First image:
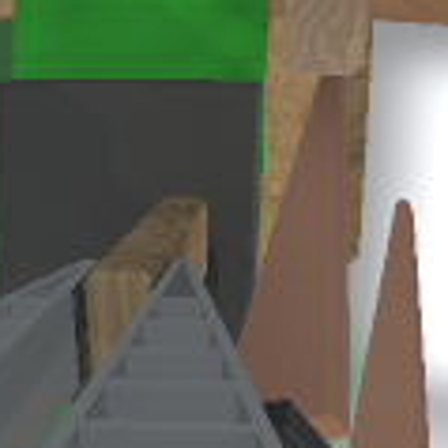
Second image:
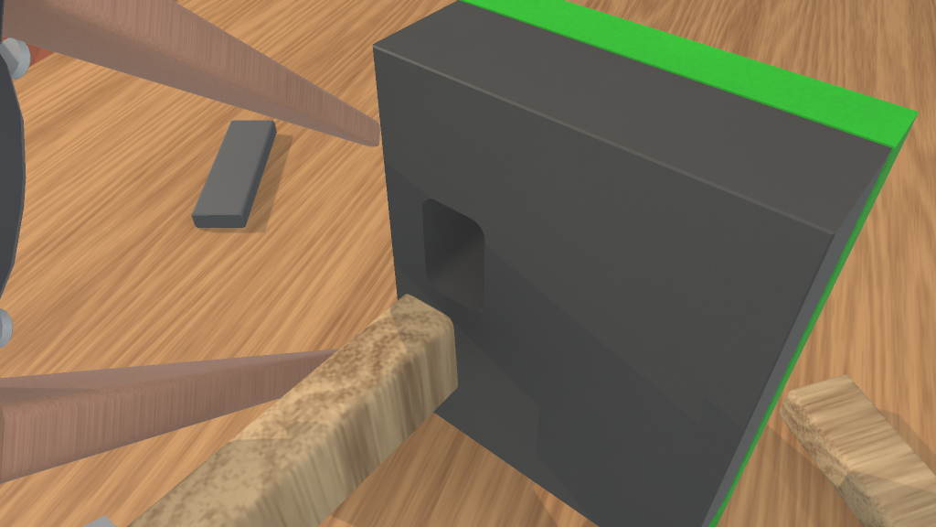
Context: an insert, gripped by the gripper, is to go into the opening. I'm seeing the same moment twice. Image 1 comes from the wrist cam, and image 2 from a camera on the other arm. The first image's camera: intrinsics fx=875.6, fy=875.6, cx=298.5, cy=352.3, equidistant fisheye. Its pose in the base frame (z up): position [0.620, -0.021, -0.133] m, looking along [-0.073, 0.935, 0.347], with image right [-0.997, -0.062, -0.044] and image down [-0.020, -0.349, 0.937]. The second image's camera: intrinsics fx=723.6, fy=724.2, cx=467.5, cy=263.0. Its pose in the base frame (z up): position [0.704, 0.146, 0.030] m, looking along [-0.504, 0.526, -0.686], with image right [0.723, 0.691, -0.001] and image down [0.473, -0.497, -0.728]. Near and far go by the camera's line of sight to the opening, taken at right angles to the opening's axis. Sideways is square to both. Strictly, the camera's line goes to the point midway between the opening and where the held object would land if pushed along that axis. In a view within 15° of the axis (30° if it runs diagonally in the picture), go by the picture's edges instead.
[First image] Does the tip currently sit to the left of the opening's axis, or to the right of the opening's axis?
Left
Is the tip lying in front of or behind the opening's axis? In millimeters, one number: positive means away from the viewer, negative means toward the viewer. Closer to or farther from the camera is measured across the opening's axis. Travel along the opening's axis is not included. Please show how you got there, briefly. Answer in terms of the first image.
The first image: tip at [183, 237], opening at [191, 287]
The second image: tip at [433, 341], opening at [453, 257]
Let g be the gap along the axis, d the offset away from the first image's camera, and s the offset to the right in the first image
s ≈ -8.7 mm
In the first image it looks -11.2 mm out along the axis: 0.31 g + 0.95 d + 0.05 s = -11.2
In the second image it looks 13.8 mm out along the axis: 0.83 g - 0.55 d + 0.06 s = 13.8
Solving: g = 8.0 mm, d = -13.9 mm
Final answer: -13.9
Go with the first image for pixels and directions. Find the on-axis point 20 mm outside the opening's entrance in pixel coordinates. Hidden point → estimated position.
[180, 308]
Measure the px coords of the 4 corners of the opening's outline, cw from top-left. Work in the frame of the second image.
[421, 193], [485, 225], [483, 317], [426, 283]
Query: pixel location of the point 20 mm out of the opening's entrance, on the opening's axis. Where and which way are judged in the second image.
[380, 317]
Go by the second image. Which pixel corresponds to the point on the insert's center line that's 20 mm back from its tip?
[361, 406]
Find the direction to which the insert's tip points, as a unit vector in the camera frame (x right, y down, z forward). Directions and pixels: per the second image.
[0.63, -0.54, 0.56]
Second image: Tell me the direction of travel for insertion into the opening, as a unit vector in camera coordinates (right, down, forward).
[0.63, -0.53, 0.57]
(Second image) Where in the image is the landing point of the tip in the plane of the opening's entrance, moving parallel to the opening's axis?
[458, 317]
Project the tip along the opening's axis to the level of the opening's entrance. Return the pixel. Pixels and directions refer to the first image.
[187, 230]
